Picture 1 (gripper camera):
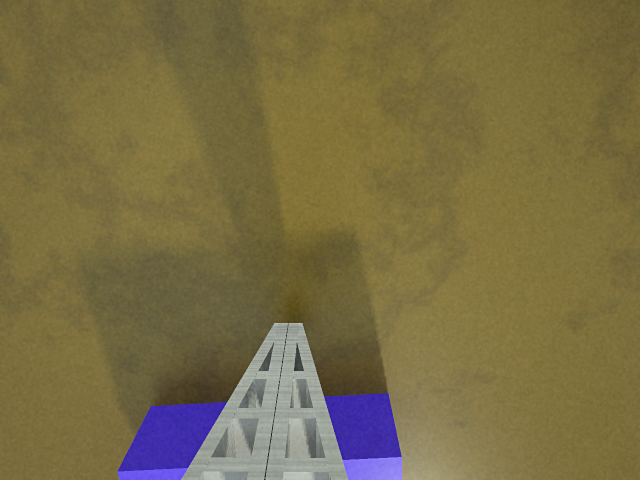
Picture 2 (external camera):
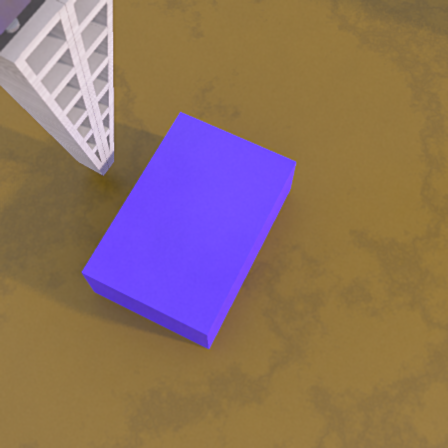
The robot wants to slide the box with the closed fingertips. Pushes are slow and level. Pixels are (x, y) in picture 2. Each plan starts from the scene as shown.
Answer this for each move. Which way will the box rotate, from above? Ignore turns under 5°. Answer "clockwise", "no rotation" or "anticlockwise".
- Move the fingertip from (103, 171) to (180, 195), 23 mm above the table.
clockwise
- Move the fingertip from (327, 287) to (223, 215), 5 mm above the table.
anticlockwise
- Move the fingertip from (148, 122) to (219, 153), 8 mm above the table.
clockwise
